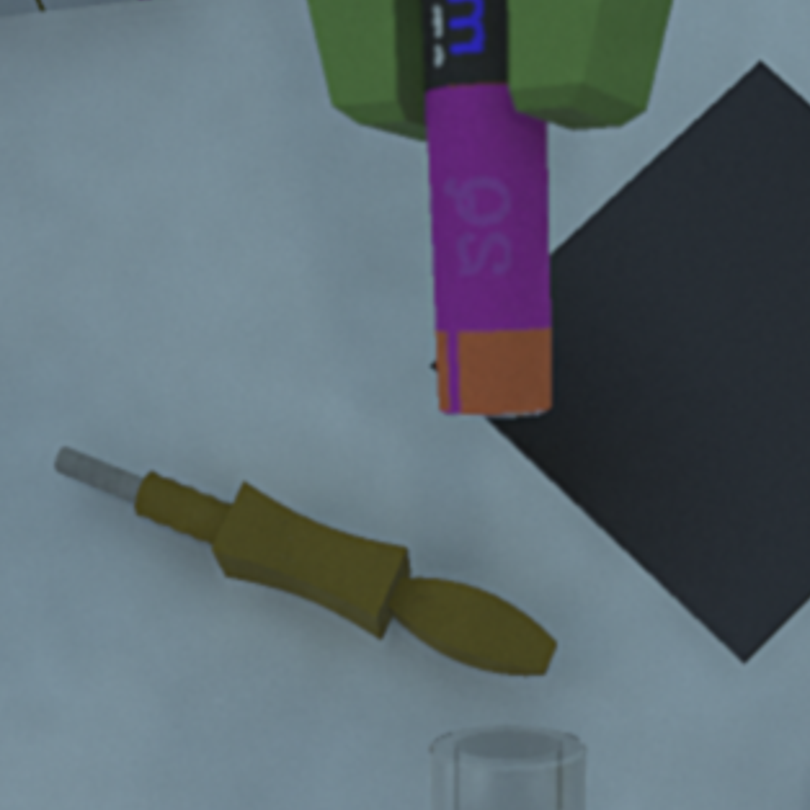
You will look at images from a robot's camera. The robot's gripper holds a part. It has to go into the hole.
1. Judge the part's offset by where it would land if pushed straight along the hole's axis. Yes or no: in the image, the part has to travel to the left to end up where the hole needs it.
No
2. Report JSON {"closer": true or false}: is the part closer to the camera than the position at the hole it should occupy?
{"closer": true}
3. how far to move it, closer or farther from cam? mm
farther, 3 mm
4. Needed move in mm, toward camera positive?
-3 mm
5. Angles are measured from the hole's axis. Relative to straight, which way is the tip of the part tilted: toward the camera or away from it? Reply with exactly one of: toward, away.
away
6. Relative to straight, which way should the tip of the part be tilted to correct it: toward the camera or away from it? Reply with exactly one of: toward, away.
toward
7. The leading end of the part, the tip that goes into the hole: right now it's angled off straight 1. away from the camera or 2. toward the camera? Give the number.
1
